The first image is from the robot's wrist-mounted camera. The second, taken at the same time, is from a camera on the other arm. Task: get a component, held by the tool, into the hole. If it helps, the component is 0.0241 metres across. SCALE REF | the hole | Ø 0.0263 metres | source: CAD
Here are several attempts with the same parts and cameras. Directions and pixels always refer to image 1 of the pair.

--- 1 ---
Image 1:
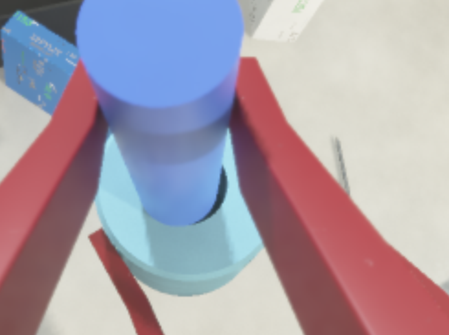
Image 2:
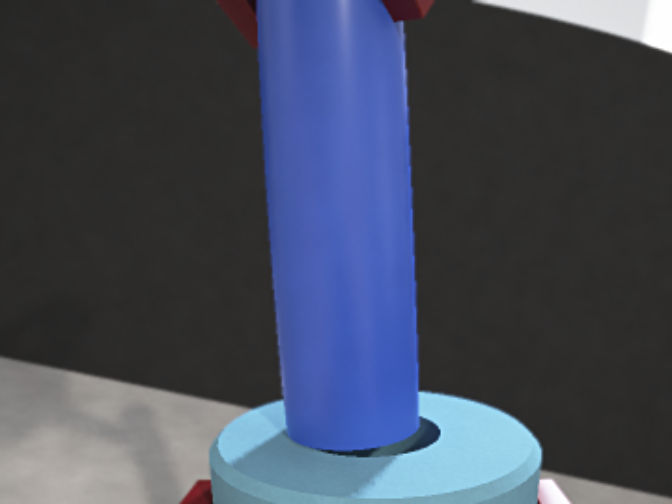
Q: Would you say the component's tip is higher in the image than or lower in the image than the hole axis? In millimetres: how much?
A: Lower, 2 mm
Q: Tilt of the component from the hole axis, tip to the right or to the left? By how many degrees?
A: Right, 2.0°
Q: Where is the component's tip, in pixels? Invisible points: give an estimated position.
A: (177, 187)

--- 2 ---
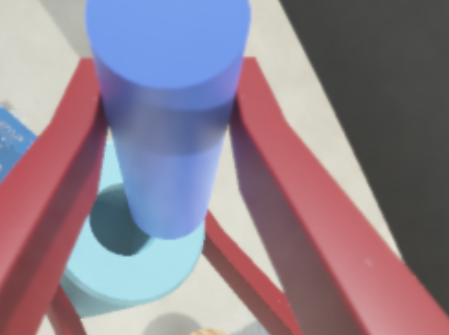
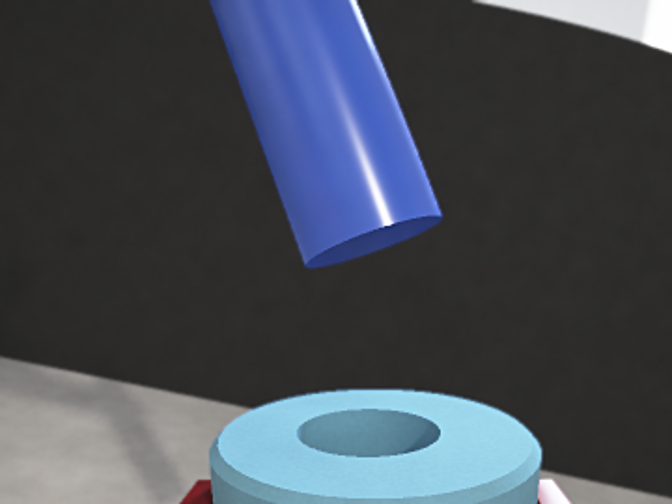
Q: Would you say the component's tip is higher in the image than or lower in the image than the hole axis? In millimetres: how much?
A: Lower, 1 mm
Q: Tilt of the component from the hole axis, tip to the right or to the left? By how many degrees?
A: Right, 22.9°
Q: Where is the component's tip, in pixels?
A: (168, 201)

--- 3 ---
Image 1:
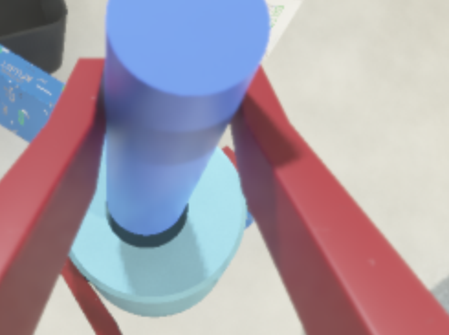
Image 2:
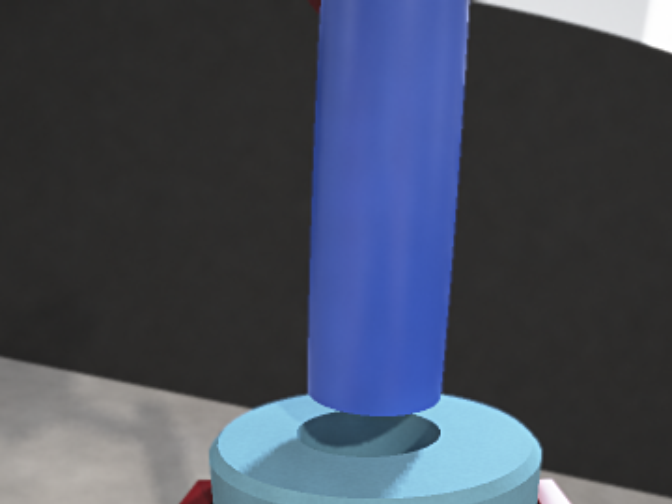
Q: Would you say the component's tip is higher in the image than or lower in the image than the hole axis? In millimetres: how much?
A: Higher, 2 mm
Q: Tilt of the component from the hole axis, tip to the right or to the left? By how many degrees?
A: Left, 4.5°
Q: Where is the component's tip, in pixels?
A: (145, 196)

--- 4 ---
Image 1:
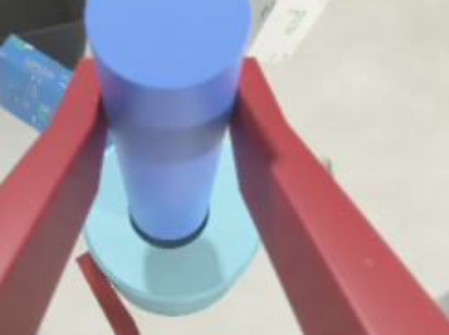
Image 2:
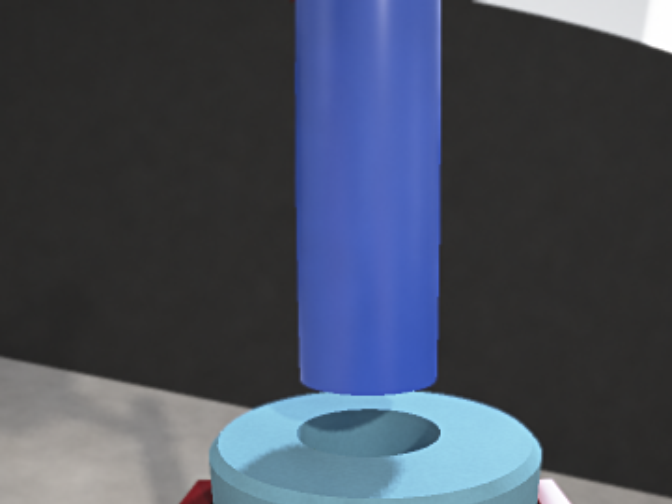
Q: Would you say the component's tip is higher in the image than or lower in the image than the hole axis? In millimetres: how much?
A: 0 mm
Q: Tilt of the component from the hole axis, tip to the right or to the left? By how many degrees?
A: 0.0°
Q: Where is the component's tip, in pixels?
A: (168, 201)
